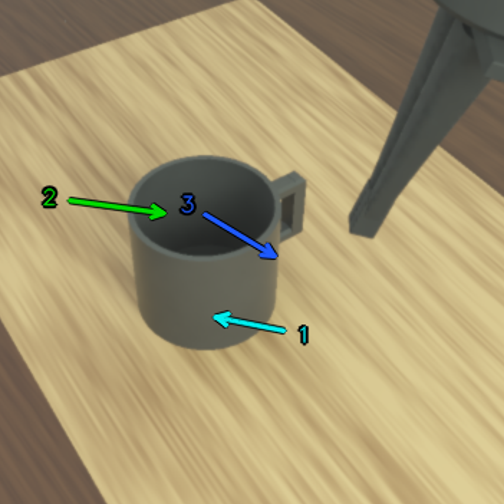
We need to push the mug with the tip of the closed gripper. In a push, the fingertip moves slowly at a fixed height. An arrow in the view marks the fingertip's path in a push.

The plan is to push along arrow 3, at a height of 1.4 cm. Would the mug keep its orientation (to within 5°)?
No.
